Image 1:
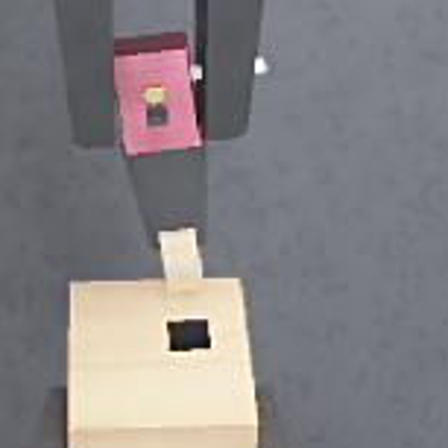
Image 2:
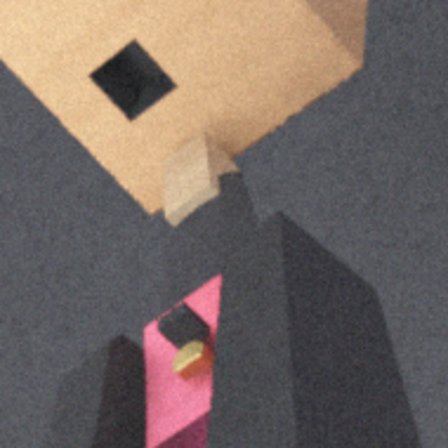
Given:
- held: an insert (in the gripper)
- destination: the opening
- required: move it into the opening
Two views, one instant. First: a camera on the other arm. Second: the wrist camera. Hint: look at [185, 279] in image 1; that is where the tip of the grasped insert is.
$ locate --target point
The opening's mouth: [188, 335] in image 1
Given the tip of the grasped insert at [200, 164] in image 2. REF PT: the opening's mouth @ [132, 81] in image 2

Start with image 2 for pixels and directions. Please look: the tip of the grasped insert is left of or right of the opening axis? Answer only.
right

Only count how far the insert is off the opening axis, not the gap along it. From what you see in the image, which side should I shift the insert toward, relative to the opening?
The left

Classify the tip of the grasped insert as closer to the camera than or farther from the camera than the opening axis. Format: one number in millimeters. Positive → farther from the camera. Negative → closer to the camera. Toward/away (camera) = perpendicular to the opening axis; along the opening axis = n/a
4

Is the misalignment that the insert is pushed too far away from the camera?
Yes

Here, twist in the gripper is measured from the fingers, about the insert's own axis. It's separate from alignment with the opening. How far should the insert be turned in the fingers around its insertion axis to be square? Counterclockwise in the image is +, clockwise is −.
6°

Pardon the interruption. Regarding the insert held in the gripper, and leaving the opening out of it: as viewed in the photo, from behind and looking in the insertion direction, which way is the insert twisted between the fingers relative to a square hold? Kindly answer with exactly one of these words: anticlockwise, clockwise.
clockwise

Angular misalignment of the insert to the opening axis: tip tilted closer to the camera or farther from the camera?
farther

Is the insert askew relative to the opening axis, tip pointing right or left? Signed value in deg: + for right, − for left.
-9

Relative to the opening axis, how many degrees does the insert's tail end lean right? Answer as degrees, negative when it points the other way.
9
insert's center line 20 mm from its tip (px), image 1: [164, 146]
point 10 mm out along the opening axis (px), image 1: [190, 275]
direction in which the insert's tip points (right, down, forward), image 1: [0.13, 0.83, 0.54]
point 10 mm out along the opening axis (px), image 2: [109, 141]
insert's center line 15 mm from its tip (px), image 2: [209, 266]
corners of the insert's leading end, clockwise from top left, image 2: [162, 162], [204, 130], [238, 166], [196, 197]
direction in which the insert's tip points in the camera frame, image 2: [-0.04, -0.54, 0.84]
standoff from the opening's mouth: 1 mm
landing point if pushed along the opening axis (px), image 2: [202, 156]
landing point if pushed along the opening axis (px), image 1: [185, 287]

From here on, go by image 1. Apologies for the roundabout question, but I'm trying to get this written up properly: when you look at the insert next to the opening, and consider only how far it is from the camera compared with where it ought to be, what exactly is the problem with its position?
It's too far from the camera

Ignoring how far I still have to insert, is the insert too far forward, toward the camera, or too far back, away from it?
It's too far back.
